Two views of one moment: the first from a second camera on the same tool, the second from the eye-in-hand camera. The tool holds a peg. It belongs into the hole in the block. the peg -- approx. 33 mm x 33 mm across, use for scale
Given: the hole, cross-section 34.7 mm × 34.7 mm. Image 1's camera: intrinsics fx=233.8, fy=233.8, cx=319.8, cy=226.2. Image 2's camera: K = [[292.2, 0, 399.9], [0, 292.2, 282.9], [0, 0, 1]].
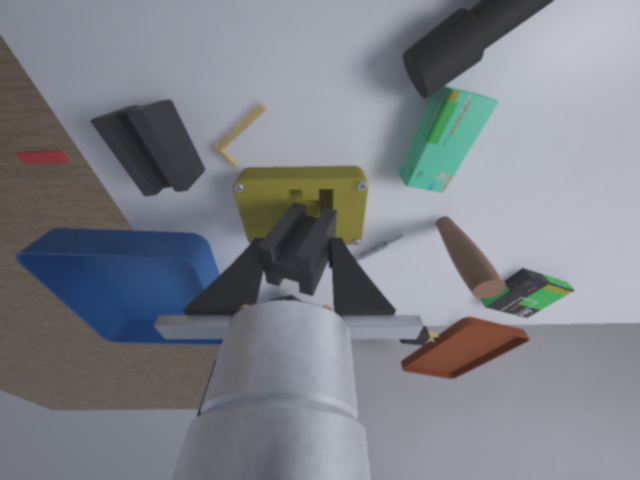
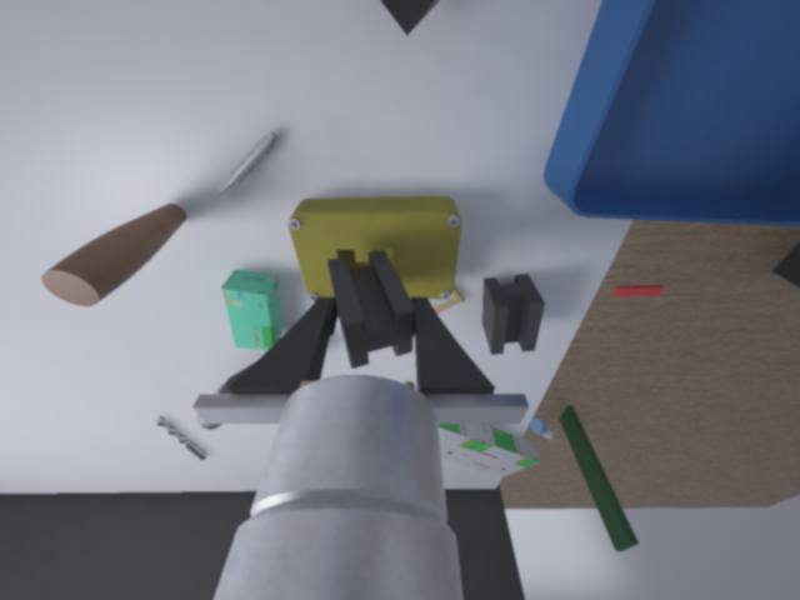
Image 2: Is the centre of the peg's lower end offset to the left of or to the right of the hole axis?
Left

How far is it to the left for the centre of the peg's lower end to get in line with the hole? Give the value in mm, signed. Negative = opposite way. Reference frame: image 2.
-4.8

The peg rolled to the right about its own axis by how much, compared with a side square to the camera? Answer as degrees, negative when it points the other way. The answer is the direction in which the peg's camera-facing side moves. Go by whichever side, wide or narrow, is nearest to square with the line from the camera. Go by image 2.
10

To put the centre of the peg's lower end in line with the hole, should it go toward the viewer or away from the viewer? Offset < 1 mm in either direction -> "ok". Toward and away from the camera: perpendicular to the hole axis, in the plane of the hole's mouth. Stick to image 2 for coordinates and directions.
Away

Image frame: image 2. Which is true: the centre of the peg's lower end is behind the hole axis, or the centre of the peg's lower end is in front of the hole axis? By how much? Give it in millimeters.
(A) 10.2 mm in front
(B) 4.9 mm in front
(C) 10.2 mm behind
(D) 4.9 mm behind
B

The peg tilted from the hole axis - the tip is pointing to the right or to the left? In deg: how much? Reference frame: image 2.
Left, 19°

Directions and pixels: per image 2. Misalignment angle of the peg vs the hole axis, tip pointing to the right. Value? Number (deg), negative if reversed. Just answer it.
-19
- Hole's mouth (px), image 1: x=311, y=208
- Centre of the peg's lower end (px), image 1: x=315, y=223
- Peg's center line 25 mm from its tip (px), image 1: x=303, y=244
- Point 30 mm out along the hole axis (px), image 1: x=309, y=233
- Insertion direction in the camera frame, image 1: [0.00, -0.62, 0.78]
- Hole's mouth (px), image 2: x=366, y=272
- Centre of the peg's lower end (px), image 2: x=358, y=275
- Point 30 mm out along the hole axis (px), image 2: x=362, y=303
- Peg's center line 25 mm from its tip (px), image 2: x=368, y=303
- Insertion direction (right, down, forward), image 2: [0.00, -0.62, 0.78]
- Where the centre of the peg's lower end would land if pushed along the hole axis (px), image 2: x=360, y=264
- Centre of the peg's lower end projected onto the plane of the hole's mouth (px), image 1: x=315, y=214

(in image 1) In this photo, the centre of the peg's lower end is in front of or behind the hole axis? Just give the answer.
Behind

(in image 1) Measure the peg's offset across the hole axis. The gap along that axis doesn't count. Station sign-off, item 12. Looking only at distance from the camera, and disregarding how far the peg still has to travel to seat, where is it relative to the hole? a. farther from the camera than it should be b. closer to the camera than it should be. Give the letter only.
a
